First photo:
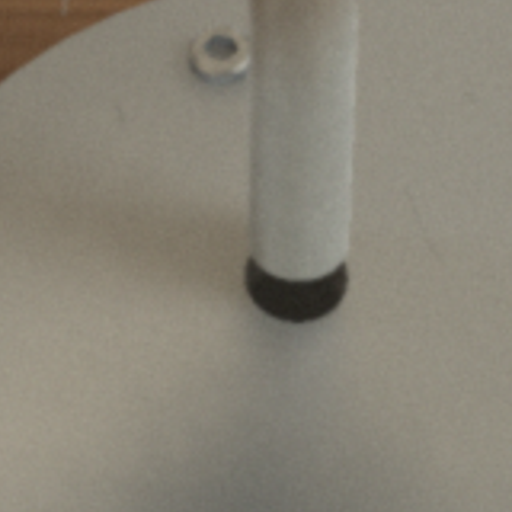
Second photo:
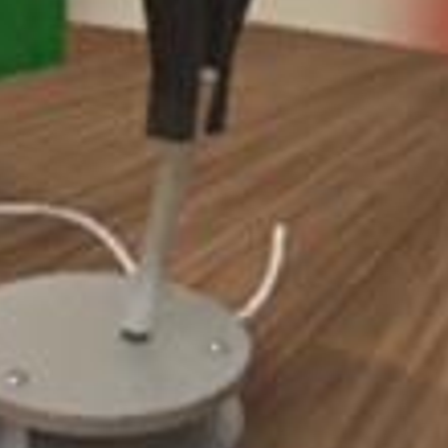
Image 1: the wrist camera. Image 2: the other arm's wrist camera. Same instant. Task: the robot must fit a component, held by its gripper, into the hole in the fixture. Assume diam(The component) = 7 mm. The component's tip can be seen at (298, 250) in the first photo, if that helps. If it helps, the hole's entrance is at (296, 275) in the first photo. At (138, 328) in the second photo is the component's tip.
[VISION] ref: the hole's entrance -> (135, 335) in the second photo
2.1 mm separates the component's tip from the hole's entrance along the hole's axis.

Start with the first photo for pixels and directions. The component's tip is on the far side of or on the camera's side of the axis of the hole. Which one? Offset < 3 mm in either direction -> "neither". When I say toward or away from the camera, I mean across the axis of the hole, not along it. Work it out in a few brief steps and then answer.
The first photo: leading end at (298, 250), hole at (296, 275)
The second photo: leading end at (138, 328), hole at (135, 335)
Let g be the gap along the axis, d the offset away from the first photo's camera, and s the offset to the right in the first photo
s ≈ 0.0 mm
In the first photo it looks 1.7 mm out along the axis: 0.53 g + 0.85 d = 1.7
In the second photo it looks 1.7 mm out along the axis: 0.89 g - 0.27 d - 0.37 s = 1.7
Solving: g = 2.1 mm, d = 0.7 mm
Answer: neither

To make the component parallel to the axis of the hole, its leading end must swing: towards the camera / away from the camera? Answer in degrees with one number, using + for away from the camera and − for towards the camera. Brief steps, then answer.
If it were straight, the component would be seen about 33° from end-on
It's seen about 42° from end-on
Its rear end leans 42 - 33 = 9° away from the camera, so its leading end points towards the camera
Answer: +9

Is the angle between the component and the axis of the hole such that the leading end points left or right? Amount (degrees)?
right, 3°
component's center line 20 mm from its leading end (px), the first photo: (302, 29)
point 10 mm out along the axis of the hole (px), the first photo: (303, 193)
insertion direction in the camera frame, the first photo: [-0.03, 0.73, 0.68]
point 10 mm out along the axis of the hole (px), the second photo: (136, 296)
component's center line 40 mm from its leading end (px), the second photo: (176, 169)
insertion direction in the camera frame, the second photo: [-0.07, 0.93, 0.37]
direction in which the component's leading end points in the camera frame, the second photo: [-0.24, 0.88, 0.41]
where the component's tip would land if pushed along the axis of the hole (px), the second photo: (137, 336)
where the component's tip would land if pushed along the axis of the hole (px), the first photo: (296, 267)
